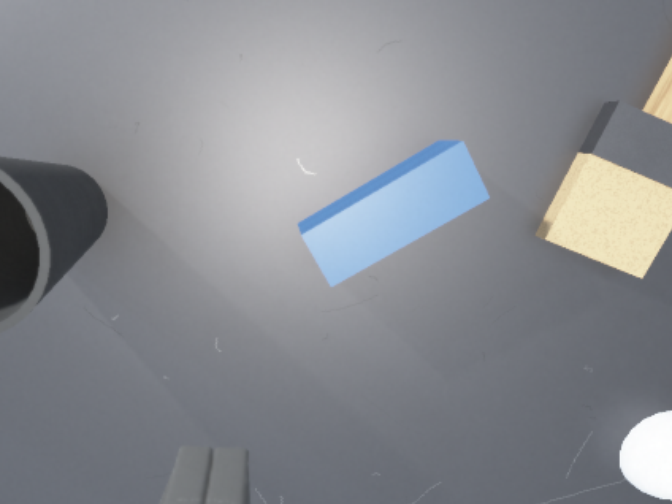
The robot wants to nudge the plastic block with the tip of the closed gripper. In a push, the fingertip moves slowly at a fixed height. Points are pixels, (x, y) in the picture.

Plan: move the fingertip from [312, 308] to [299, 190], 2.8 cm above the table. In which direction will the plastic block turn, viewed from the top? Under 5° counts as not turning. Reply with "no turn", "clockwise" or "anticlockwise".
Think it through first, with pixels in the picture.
In the picture, it goes mostly up.
The center of mass is at [386, 211]. Projected to the push's height, it's at [390, 213].
The push's line passes left of the center of mass.
Pushing up, left of the center of mass, turns it clockwise.
Answer: clockwise
